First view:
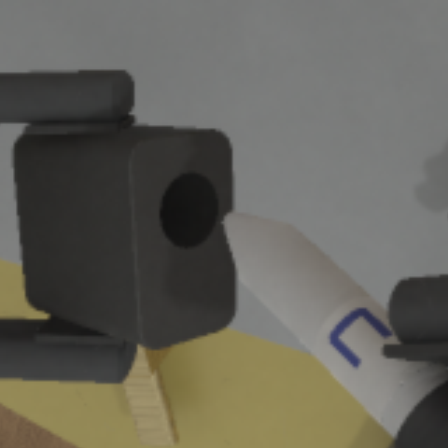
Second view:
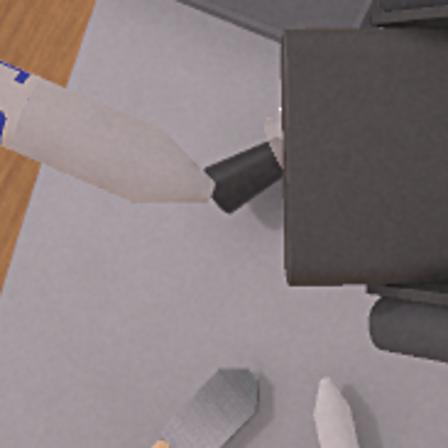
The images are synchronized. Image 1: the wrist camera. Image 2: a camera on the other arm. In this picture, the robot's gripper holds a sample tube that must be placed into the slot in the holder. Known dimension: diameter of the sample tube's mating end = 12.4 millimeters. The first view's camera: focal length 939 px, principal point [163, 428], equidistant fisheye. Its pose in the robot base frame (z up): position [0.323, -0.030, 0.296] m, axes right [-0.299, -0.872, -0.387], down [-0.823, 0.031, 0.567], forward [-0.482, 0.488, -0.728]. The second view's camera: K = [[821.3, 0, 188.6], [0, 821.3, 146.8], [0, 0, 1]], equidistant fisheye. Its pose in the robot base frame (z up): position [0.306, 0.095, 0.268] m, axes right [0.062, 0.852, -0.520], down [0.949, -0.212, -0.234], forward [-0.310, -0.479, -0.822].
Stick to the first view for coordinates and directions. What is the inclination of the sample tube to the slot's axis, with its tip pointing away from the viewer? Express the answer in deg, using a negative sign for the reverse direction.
0
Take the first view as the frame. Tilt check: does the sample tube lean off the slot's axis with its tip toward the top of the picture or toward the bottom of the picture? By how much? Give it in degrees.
Up, 25 degrees
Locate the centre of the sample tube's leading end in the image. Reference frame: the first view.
[230, 219]
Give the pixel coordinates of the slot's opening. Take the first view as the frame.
[189, 210]
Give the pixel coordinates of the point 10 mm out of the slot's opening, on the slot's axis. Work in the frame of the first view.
[228, 217]
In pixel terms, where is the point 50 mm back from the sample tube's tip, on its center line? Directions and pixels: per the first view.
[428, 410]
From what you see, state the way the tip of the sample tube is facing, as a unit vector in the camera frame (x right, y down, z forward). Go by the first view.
[-0.51, -0.65, 0.56]
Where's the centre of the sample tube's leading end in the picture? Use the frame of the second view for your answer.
[211, 192]
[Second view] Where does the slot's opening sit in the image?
[284, 191]
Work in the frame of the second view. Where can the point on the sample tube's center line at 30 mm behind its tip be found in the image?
[37, 118]
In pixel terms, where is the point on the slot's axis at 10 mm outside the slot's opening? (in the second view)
[221, 192]
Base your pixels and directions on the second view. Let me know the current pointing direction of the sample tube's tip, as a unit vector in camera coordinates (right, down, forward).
[0.92, 0.39, 0.01]
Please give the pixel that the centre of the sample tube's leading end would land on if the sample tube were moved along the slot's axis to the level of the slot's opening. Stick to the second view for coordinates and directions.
[285, 191]
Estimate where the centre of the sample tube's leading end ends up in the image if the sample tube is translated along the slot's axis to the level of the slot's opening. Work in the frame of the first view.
[186, 211]
